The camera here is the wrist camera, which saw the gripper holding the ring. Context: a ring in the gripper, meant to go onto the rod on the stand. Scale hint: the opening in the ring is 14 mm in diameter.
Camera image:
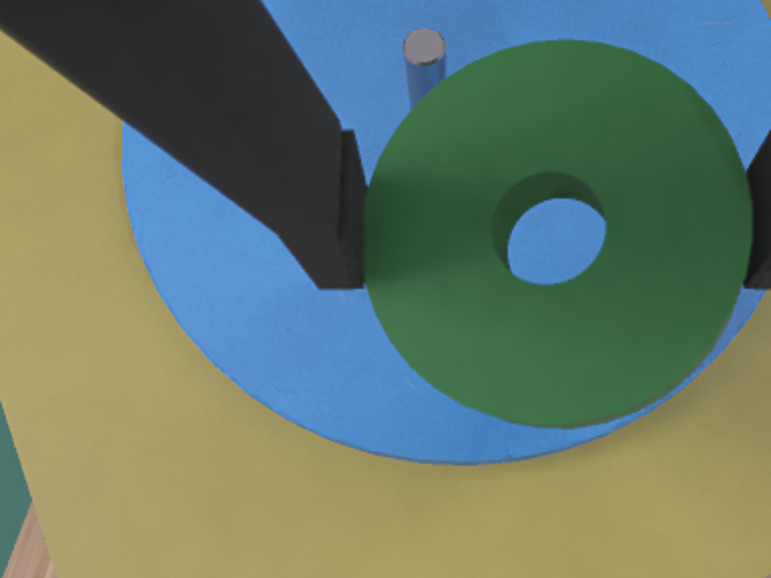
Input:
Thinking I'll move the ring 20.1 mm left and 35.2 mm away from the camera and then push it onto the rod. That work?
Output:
Not yet. Swing the ring's tail end 12° right and 8° away from the camera, pivoting on its leading end. Then make that move, and guide it straight on.
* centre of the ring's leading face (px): [559, 249]
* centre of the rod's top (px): [423, 45]
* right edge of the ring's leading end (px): [746, 246]
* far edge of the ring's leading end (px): [558, 77]
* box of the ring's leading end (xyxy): [387, 78, 745, 429]
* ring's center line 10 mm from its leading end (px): [549, 230]
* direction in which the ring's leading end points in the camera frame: [0.22, 0.12, 0.97]
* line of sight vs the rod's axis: 33°
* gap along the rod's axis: 8.0 mm
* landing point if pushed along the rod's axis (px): [554, 270]
